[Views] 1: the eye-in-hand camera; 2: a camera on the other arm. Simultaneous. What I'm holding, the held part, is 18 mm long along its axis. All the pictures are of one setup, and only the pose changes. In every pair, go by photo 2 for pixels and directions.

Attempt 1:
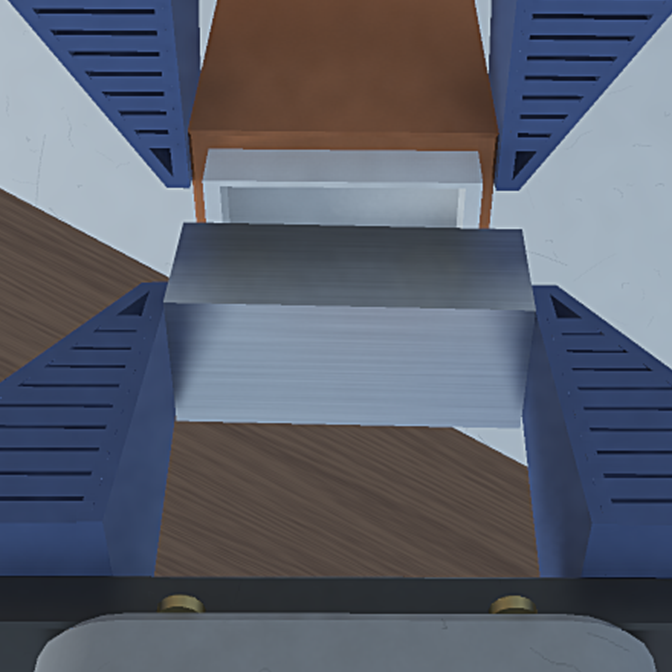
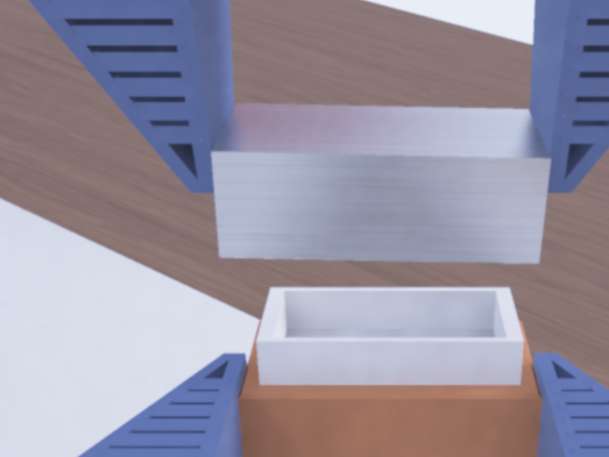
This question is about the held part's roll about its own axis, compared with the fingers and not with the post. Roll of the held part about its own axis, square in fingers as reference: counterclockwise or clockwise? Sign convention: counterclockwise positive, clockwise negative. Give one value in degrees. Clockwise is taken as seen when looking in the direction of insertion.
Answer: 0.0
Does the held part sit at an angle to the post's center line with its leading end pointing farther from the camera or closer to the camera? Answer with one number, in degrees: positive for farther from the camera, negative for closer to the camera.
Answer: 1.6
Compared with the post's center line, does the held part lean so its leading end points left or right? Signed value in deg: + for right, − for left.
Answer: -1.3
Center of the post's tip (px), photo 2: [390, 313]
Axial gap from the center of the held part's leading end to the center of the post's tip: 19.3 mm

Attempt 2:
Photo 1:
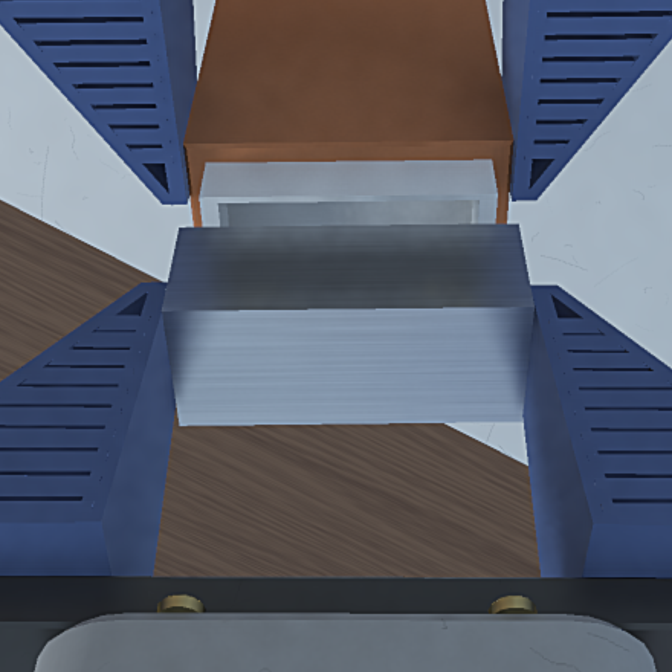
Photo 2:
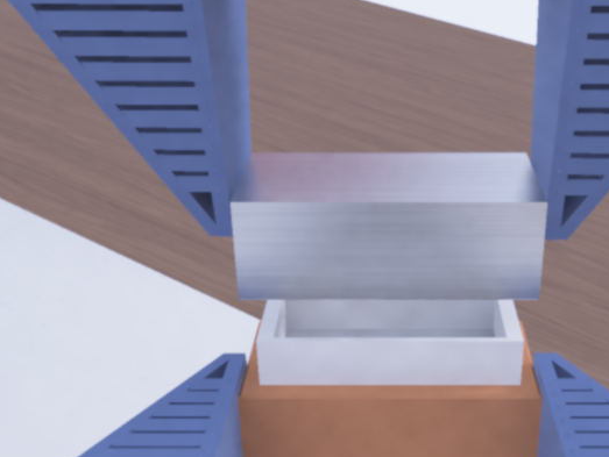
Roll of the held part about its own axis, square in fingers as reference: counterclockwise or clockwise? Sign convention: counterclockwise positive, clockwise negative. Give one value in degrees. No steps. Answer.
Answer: 1.4
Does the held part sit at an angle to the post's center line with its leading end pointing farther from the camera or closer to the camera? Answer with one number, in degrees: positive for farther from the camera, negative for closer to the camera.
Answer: 0.0
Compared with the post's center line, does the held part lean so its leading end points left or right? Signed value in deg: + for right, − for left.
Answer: 0.0
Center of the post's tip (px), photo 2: [390, 313]
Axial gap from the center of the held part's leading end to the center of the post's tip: 9.2 mm
